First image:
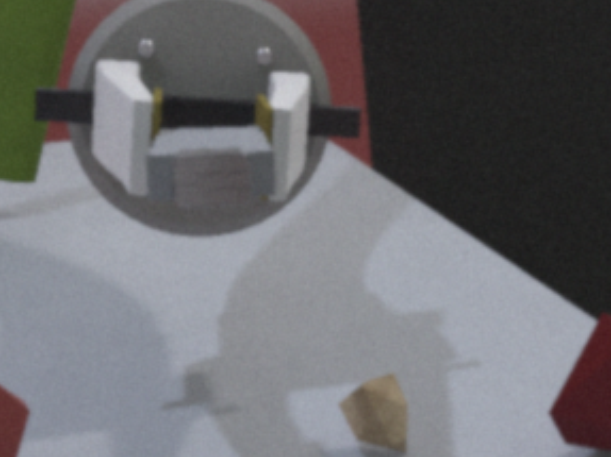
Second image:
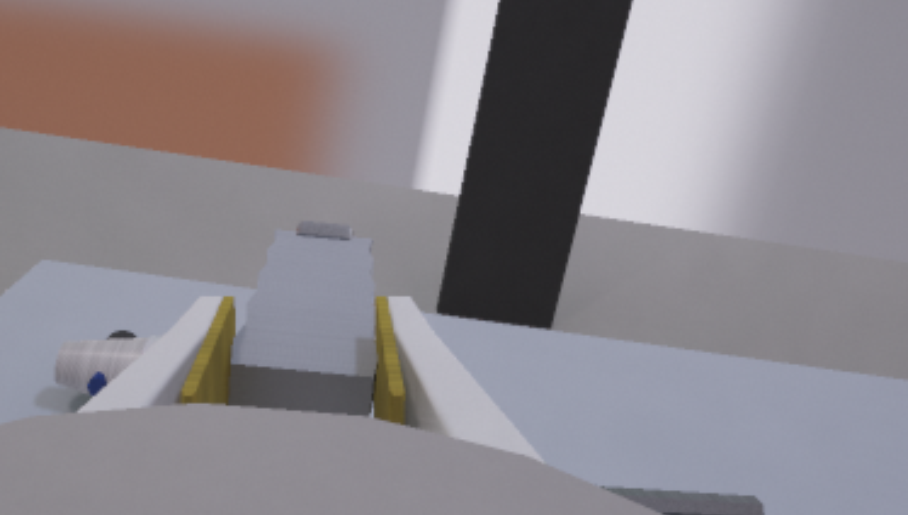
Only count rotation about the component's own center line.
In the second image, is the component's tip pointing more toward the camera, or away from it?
Away
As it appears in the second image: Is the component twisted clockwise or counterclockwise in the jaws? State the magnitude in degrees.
5 deg clockwise
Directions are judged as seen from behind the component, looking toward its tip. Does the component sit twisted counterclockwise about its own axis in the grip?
No
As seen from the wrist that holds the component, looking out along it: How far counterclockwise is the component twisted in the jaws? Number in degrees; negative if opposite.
-5
